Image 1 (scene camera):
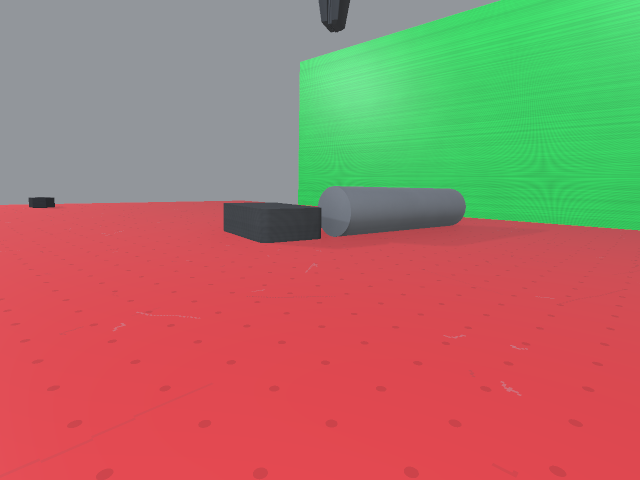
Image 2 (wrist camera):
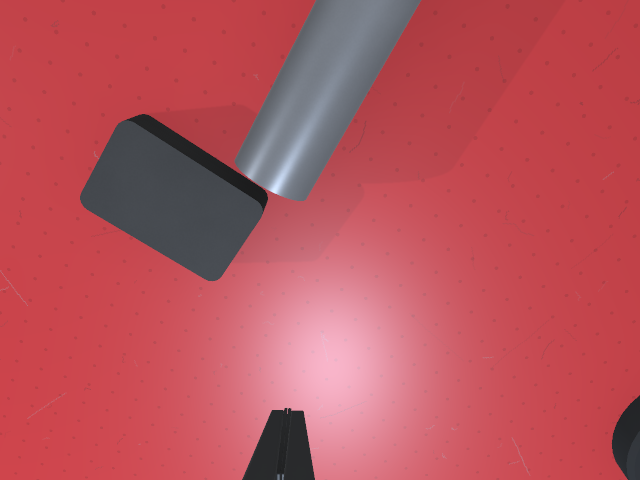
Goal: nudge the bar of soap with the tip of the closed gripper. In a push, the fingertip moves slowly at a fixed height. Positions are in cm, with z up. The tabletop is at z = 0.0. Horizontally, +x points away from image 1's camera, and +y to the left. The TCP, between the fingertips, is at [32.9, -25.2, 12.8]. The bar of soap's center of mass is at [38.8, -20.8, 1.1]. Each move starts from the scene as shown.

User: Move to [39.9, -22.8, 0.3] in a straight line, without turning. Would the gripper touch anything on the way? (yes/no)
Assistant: yes

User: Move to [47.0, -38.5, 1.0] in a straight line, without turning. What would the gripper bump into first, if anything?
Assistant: The steel rod

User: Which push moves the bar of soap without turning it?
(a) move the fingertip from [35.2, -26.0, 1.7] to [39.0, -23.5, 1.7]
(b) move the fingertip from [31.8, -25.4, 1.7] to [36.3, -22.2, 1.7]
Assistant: (b)

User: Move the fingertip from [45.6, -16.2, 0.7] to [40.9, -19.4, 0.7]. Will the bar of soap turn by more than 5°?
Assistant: No

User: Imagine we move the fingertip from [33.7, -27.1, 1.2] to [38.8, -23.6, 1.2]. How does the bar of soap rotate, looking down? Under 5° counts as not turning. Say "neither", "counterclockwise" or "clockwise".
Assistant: counterclockwise

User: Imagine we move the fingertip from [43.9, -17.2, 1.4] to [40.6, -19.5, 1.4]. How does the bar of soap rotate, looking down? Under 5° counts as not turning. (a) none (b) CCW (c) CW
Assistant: a

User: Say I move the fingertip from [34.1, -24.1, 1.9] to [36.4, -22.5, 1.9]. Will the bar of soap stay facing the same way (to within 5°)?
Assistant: Yes.

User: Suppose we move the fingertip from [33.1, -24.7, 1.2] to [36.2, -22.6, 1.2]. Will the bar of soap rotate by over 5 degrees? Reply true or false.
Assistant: false

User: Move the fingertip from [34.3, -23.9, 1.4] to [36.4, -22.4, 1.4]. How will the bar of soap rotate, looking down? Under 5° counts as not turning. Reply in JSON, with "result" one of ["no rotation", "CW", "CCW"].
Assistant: {"result": "no rotation"}
